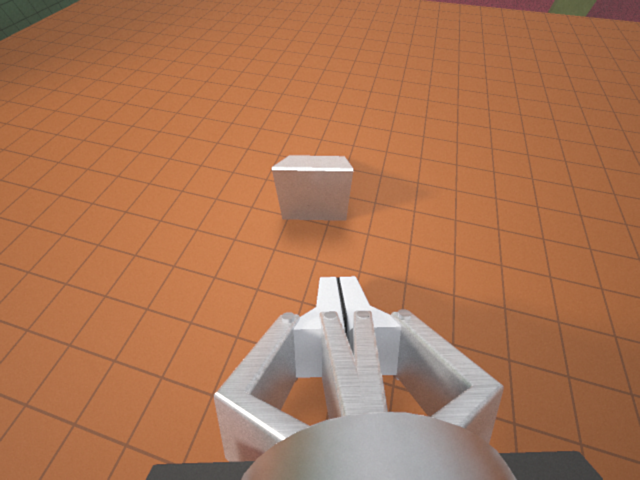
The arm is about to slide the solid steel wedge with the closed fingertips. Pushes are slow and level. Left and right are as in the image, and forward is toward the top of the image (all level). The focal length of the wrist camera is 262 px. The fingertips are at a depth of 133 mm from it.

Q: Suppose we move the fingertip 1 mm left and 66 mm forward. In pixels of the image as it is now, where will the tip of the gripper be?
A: (333, 195)

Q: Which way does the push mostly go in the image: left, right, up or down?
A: up

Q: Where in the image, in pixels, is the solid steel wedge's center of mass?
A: (314, 180)

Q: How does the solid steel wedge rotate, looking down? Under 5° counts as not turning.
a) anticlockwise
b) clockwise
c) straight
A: a
